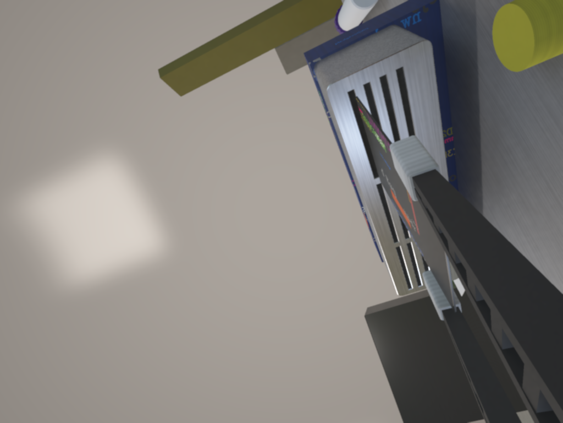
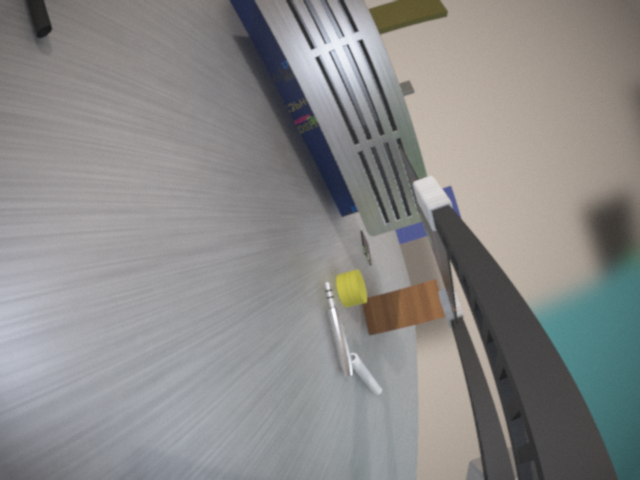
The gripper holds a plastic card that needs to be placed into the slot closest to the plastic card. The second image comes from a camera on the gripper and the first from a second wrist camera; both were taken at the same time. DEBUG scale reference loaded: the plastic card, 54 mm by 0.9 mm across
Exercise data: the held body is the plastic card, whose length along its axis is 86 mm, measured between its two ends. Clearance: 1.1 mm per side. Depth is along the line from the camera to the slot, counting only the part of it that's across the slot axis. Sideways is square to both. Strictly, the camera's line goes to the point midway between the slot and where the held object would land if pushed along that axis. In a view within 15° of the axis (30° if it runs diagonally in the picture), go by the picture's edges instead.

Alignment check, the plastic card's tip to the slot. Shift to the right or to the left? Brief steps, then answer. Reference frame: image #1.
Tip at [369, 142], slot at [365, 138]
Gap along the axis ≈ 5.6 mm
Pushed straight in, it lands at [366, 138]
Its miss has a component of 1.7 px to the right
Scale that way ≈ 1.96 px/mm
Offset = 1.7 / 1.96 = 0.9 mm
Answer: left
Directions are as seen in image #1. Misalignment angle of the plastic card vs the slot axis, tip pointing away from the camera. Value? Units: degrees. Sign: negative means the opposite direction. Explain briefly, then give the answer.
If it were straight, the plastic card would be seen about 33° from end-on
It's seen about 33° from end-on
Its tail end leans 33 - 33 = 0°
Answer: 0
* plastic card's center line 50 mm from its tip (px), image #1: [405, 200]
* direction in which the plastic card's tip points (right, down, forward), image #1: [-0.07, -0.63, 0.77]
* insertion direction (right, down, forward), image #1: [-0.07, -0.63, 0.77]
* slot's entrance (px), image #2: [410, 178]
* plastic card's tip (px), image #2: [411, 183]
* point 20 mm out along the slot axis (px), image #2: [417, 193]
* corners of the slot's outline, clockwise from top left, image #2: [395, 139], [400, 137], [422, 212], [418, 213]
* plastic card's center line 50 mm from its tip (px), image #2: [431, 231]
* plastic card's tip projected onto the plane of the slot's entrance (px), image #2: [409, 179]
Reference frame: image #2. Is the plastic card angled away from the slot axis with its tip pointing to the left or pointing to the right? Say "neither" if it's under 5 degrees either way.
neither
